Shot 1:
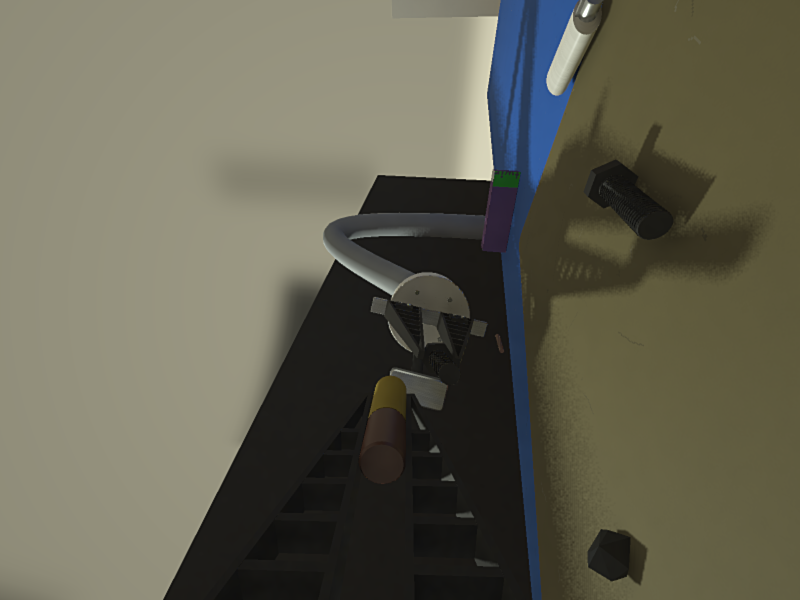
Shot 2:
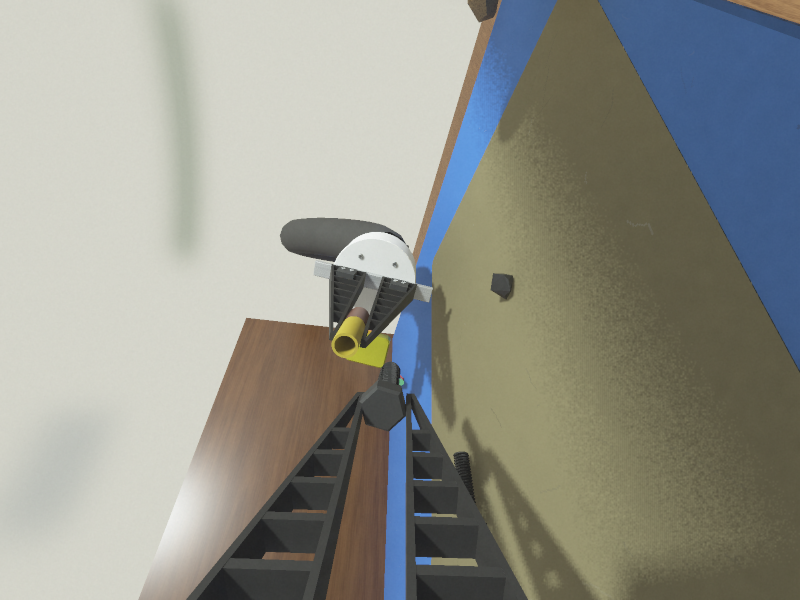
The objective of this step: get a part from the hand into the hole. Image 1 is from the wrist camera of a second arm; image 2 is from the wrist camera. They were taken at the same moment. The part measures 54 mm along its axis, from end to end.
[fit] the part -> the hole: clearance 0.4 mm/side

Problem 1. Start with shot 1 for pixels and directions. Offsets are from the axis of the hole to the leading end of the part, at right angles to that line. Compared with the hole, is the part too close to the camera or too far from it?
Too close
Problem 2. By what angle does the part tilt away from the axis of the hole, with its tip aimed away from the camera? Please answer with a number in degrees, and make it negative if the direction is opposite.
-9
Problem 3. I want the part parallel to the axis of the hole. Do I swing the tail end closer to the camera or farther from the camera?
Closer
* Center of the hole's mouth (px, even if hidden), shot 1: (390, 390)
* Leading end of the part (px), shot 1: (449, 374)
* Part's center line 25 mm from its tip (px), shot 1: (442, 364)
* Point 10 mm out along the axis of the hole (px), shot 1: (391, 382)
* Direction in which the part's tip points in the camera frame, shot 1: [0.02, 0.00, -1.00]
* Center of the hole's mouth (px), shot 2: (344, 345)
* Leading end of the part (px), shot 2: (390, 370)
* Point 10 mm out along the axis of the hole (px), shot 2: (341, 352)
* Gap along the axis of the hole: 2 mm
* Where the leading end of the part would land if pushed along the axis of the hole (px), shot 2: (390, 369)
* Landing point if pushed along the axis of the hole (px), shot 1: (450, 375)
